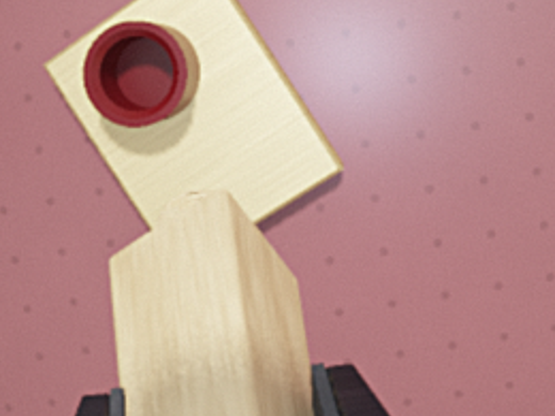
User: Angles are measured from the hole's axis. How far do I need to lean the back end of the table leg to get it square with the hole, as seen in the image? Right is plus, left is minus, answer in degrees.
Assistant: -12°

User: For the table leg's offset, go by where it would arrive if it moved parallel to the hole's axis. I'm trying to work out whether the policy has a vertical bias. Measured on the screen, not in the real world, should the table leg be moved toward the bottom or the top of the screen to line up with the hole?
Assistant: Top

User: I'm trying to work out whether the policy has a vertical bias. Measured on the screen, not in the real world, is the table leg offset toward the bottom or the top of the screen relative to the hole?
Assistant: Bottom

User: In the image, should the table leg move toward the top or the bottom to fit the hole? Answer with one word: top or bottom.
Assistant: top

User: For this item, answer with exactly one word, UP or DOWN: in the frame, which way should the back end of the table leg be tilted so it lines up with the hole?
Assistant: UP

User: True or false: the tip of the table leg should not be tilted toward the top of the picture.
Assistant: True

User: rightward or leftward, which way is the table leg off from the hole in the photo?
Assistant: rightward

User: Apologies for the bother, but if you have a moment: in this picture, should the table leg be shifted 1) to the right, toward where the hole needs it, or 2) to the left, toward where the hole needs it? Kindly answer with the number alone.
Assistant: 2
